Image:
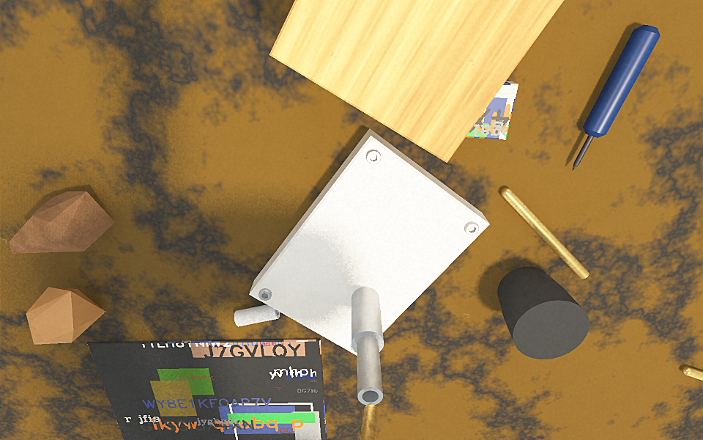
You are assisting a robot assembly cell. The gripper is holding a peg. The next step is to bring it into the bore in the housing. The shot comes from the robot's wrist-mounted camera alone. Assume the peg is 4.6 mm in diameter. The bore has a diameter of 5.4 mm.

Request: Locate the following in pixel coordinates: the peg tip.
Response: (371, 405)
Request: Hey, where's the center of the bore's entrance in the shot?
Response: (370, 396)
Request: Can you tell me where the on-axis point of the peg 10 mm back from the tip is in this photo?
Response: (367, 433)
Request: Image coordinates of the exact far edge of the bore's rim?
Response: (370, 402)
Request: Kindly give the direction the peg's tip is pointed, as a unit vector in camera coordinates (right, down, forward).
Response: [0.16, -0.44, 0.89]
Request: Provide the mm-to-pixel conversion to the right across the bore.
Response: 3.0
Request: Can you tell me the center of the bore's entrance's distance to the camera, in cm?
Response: 14.8 cm
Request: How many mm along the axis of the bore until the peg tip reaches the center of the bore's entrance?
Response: 4.4 mm
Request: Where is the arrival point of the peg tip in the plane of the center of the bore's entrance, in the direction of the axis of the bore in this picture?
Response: (370, 394)
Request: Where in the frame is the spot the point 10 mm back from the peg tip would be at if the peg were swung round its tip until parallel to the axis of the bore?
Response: (372, 434)
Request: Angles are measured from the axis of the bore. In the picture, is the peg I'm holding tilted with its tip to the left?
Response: No
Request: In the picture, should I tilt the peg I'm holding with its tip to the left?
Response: Yes
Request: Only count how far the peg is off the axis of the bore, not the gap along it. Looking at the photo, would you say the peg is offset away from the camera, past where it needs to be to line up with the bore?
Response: No
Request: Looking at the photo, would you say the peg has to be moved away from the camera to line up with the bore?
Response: Yes
